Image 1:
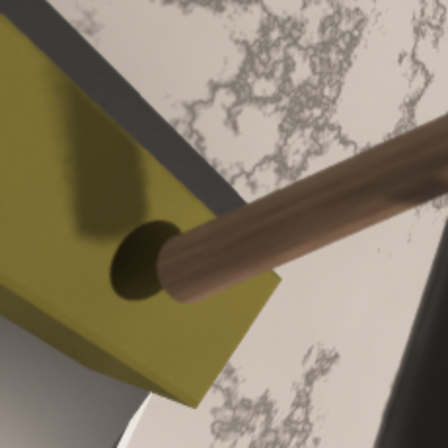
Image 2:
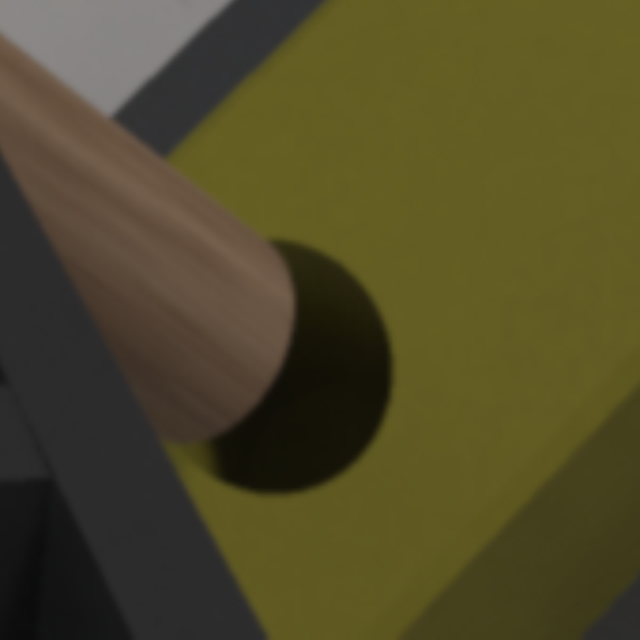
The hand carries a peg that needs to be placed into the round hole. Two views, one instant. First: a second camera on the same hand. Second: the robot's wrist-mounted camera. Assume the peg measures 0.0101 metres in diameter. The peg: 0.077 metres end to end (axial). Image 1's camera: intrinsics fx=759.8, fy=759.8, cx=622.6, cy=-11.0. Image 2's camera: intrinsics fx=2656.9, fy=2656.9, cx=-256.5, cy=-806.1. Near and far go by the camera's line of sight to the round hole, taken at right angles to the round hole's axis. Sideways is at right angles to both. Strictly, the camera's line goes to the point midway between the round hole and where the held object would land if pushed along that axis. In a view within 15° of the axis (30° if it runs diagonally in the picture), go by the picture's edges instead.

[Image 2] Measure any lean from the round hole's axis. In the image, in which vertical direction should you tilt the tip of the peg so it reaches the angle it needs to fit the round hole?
Up

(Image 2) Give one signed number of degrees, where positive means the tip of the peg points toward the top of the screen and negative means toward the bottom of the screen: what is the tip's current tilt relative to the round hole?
-15

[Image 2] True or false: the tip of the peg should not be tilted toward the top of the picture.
False

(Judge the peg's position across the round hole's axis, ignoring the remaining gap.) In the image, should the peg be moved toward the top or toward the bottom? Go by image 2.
Top

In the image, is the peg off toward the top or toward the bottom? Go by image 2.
Bottom

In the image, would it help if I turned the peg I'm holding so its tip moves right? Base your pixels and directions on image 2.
No

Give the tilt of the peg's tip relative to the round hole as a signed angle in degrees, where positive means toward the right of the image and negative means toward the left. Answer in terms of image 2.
+26°

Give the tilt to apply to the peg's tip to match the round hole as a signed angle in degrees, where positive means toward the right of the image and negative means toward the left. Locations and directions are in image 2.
-26°

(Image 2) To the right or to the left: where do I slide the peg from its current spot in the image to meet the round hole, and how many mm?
To the right, 1.2 mm

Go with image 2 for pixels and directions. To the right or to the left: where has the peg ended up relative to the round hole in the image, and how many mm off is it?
To the left, 1.2 mm
